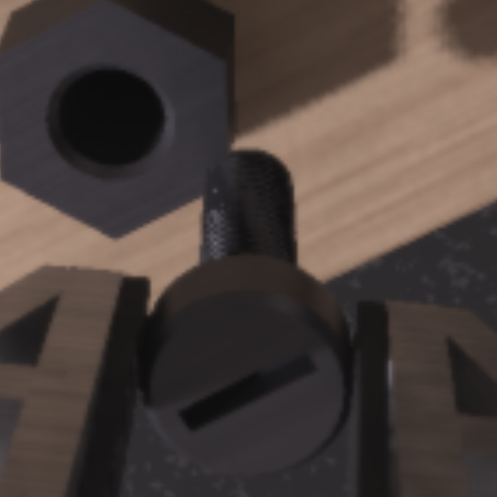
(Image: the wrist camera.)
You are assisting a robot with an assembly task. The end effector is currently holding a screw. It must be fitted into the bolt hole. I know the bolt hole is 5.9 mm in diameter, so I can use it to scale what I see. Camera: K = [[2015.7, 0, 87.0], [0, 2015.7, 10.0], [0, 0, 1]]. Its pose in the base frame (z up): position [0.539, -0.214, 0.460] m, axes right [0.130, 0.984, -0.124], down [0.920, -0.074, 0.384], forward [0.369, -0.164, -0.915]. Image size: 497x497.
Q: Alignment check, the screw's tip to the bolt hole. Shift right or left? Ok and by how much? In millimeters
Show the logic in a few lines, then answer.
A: Tip at (248, 187), bolt hole at (110, 122)
Gap along the axis ≈ 1.9 mm
Pushed straight in, it lands at (250, 172)
Its miss has a component of 146.7 px right
Scale that way ≈ 18.35 px/mm
Offset = 146.7 / 18.35 = 8.0 mm
Final answer: Left, 8.0 mm
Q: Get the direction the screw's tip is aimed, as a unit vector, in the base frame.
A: [0.04, -0.05, -1.00]
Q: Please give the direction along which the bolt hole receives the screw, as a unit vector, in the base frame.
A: [0.00, 0.00, -1.00]
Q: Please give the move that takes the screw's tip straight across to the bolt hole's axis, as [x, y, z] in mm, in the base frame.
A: [-3.5, -7.3, 0.0]
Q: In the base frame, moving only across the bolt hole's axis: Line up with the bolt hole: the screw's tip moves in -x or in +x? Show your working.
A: Move right ≈ -8.0 mm, along [0.27, 0.96, 0.00]
Move away from the camera ≈ -1.4 mm, along [0.96, -0.27, 0.00]
x: -8.0 × 0.27 + -1.4 × 0.96 = -3.5 mm
Final answer: -x
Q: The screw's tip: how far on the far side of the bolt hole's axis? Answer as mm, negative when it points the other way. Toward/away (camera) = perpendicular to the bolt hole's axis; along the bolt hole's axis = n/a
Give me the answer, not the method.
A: 1.4
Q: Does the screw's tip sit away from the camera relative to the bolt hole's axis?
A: Yes
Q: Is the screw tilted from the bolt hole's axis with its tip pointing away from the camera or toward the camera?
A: Away
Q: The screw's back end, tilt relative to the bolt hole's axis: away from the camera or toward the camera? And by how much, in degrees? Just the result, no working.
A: Toward, 3 deg
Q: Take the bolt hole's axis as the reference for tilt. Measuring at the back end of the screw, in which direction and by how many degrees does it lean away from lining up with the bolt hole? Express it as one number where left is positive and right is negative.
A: -2°
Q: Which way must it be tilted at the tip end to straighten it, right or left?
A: right
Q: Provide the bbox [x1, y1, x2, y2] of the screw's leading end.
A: [204, 147, 293, 228]
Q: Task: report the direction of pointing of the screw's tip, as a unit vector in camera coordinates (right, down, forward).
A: [0.08, -0.34, 0.94]
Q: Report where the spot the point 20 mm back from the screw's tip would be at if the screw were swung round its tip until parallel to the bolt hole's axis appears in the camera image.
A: (226, 395)
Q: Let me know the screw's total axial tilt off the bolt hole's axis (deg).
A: 4 deg
